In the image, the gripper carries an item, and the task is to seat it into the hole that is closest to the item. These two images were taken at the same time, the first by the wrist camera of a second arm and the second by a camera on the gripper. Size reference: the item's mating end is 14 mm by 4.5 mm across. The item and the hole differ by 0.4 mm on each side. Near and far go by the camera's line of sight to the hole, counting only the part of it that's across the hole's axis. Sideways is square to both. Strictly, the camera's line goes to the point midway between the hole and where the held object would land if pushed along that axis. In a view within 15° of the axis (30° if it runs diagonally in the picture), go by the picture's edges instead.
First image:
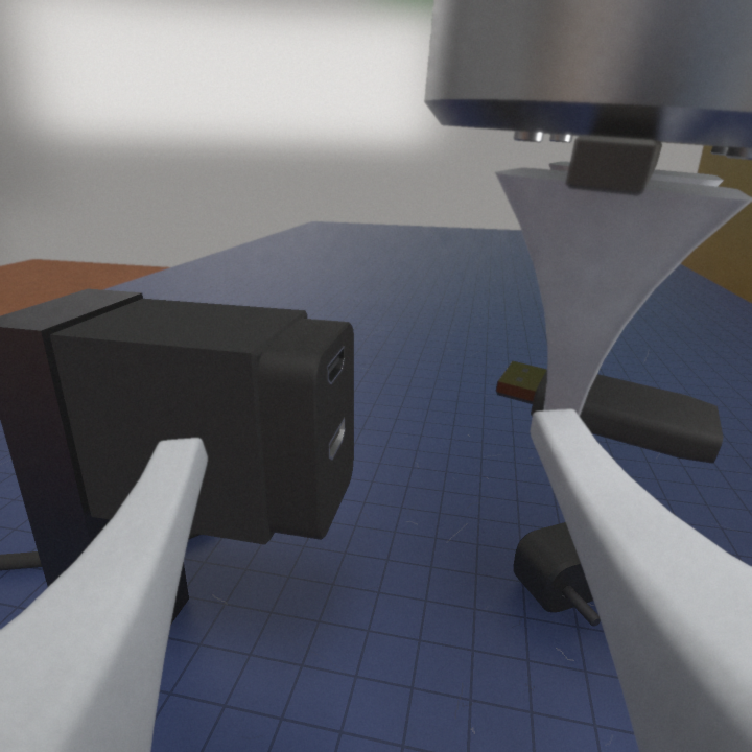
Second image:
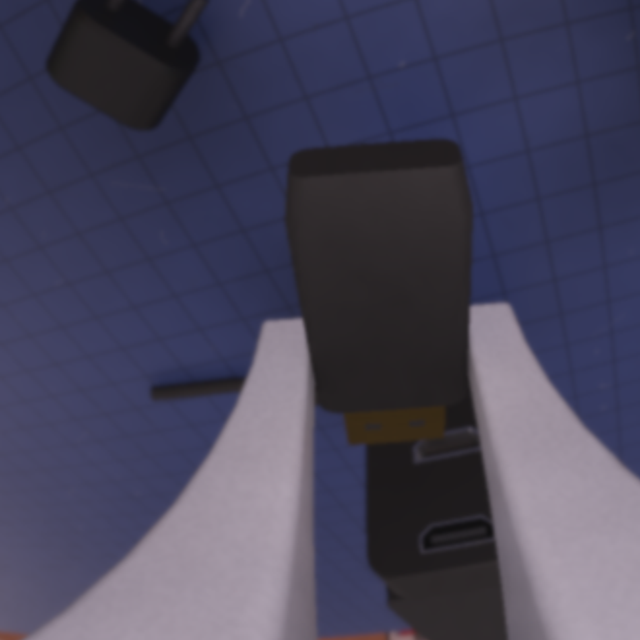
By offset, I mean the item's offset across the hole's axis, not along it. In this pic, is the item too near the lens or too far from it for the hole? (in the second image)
Too near
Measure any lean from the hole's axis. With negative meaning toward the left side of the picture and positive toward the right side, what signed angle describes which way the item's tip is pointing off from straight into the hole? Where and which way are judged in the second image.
-15.3°
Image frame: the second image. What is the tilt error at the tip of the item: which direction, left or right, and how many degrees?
Left, 15.3°
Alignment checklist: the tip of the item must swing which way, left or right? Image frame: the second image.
right
